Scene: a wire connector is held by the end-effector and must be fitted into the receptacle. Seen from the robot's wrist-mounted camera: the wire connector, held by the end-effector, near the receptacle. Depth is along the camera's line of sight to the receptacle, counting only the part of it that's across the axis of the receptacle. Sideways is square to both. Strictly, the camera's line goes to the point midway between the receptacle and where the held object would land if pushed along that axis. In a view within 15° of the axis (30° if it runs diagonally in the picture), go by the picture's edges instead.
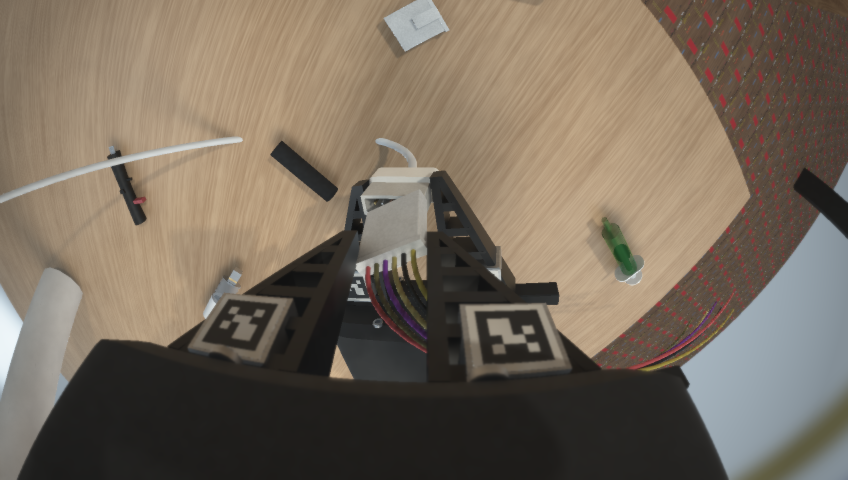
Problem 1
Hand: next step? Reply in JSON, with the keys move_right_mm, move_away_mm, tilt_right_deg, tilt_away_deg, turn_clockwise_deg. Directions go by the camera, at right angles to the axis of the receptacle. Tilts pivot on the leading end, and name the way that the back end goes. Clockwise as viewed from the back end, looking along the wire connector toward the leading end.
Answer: {"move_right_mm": -1.2, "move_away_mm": 3.9, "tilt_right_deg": -13, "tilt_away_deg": 0, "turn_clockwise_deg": 22}

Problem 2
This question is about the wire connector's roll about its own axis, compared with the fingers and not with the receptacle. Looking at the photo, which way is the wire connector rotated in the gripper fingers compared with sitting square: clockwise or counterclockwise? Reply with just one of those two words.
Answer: counterclockwise

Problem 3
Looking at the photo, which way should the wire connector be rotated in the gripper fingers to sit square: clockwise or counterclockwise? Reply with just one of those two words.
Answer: clockwise

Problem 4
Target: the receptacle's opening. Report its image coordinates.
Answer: (392,205)

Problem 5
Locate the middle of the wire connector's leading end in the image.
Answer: (396,206)

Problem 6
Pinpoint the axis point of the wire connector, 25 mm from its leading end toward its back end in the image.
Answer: (389,259)

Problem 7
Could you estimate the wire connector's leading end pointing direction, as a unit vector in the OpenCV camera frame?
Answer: [0.02, -0.68, 0.74]

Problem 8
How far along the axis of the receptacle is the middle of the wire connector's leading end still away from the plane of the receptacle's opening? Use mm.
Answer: 5 mm

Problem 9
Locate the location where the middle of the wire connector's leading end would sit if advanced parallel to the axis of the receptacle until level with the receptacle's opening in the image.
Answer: (400,199)

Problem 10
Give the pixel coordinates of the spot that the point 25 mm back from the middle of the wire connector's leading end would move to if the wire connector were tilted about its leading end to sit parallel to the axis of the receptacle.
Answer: (371,251)
